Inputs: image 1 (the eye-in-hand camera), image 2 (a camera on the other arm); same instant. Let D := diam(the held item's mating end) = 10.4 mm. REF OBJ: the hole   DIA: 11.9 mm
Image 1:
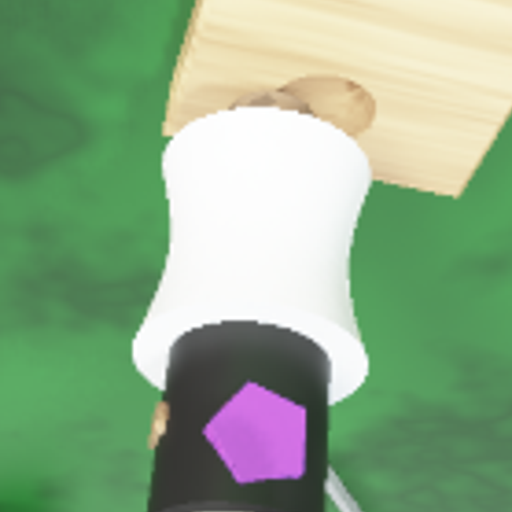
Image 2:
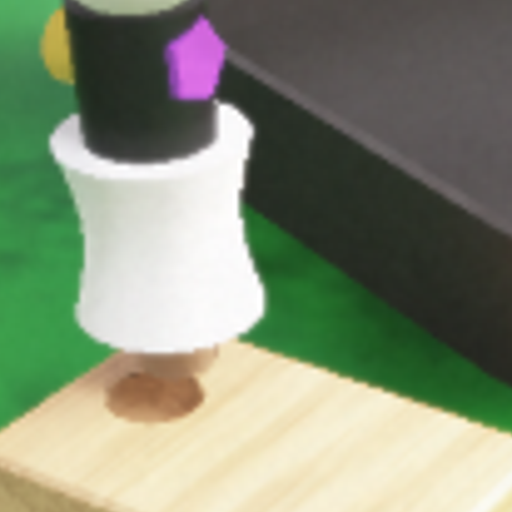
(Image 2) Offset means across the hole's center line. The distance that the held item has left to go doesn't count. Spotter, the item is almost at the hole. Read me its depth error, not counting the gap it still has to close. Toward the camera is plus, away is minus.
-4.9 mm
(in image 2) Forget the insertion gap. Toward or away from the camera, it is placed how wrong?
Too far away from the camera
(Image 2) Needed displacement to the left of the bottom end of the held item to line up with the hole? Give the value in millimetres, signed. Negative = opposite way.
3.2
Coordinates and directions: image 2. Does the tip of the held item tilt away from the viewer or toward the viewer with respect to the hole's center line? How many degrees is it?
1° toward
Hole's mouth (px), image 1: [323, 110]
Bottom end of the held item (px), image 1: [271, 118]
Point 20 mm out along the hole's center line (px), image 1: [316, 260]
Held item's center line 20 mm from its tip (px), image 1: [257, 274]
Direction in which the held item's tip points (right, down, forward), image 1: [0.05, -0.71, 0.70]
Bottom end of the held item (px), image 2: [177, 358]
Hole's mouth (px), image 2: [154, 396]
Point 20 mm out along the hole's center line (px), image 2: [140, 250]
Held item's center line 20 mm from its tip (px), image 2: [160, 211]
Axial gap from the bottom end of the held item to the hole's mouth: 2.1 mm
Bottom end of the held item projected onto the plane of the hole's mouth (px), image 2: [178, 372]
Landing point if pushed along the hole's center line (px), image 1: [272, 104]
